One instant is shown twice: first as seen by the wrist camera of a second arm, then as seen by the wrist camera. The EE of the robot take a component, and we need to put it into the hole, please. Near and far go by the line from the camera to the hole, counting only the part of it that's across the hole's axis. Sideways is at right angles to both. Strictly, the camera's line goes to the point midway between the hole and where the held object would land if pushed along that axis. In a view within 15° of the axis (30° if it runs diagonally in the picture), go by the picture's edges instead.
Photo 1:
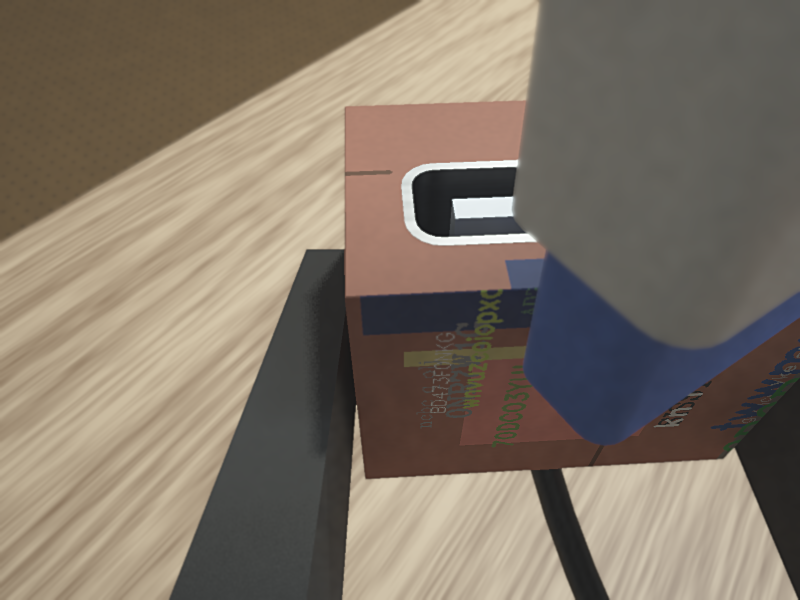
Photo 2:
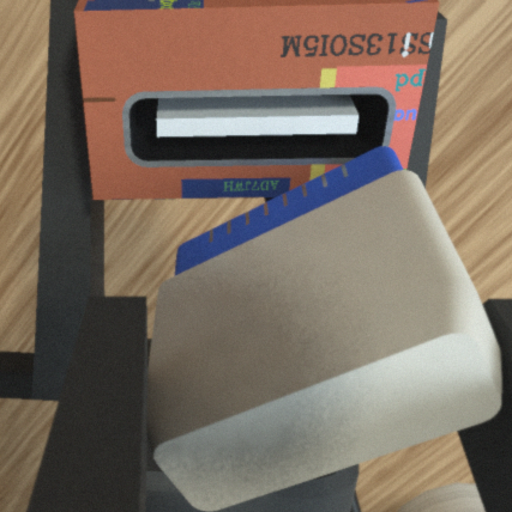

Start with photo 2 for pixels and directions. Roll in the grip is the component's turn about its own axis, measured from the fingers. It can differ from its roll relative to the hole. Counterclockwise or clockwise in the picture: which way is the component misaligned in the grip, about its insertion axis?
counterclockwise

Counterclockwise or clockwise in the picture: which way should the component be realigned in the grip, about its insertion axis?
clockwise

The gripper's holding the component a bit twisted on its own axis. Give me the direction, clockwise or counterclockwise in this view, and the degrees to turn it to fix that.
Clockwise, 31°

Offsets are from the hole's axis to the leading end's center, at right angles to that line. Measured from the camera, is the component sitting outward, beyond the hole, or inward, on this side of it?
Outward

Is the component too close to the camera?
No.

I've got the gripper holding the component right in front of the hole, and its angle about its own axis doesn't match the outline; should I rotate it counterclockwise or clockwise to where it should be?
Rotate it 29° clockwise.

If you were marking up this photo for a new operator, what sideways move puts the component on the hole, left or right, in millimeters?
Left, 1.6 mm

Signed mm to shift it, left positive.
1.6 mm

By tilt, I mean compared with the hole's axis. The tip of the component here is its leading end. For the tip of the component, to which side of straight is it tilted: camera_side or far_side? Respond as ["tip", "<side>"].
["tip", "far_side"]

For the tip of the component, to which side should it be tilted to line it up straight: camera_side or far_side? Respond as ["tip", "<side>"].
["tip", "camera_side"]
